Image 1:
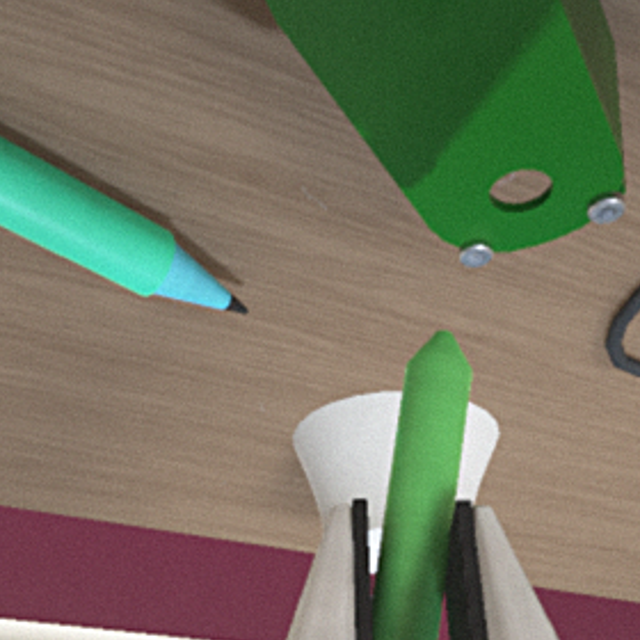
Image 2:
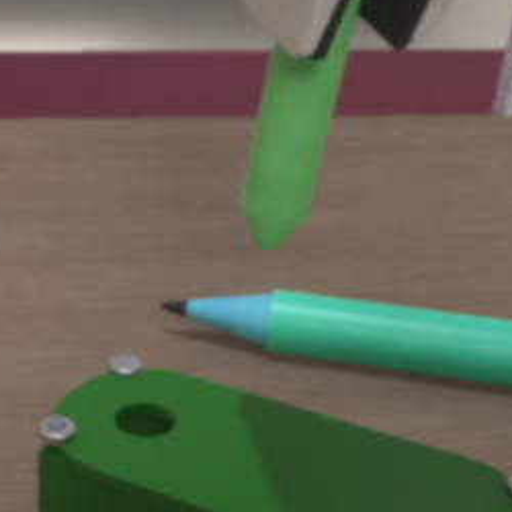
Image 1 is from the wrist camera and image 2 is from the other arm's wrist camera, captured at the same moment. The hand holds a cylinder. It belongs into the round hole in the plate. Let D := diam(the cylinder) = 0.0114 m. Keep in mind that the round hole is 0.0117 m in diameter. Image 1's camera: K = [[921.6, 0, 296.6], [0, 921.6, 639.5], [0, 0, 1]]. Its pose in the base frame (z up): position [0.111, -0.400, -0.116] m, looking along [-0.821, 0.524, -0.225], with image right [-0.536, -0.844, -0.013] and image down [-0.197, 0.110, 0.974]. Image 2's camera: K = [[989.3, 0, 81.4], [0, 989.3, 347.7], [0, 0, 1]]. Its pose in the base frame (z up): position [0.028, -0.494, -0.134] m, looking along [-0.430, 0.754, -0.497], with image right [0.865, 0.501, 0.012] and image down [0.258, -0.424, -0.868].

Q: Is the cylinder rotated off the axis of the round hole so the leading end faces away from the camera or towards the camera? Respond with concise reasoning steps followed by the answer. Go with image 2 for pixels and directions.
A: Leading end at (264, 247)
20 mm back along its center line: (291, 131)
If it were straight, that would be at (277, 132)
The difference has a component of 3.5 px away from the camera
At about 1.88 px/mm, that's 3.5 / 1.88 = 1.9 mm
Its back end leans asin(1.9 / 20) = 5° that way, so its leading end points towards the camera
So: towards
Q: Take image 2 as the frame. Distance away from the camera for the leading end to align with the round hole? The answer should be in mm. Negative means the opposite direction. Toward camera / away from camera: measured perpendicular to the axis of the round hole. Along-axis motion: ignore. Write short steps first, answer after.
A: Image 2: leading end at (264, 247), round hole at (145, 419)
Image 1: leading end at (443, 335), round hole at (520, 192)
Let g be the gap along the axis, d the offset away from image 2's camera, and s the offset to the right in image 2
s ≈ 18.6 mm
In image 2 it looks 30.5 mm out along the axis: 0.83 g + 0.56 d - 0.03 s = 30.5
In image 1 it looks -13.9 mm across the axis (right is positive): -0.78 d - 0.63 s = -13.9
Solving: g = 35.5 mm, d = 2.8 mm
So: -2.8
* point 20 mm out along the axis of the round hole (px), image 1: (525, 285)
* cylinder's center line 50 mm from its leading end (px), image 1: (405, 614)
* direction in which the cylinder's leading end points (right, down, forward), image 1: [0.16, -0.96, 0.21]
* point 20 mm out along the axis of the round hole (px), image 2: (150, 326)
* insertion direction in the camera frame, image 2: [-0.01, 0.87, 0.50]
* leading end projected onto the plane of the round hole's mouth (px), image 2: (244, 420)
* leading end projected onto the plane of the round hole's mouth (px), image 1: (439, 157)
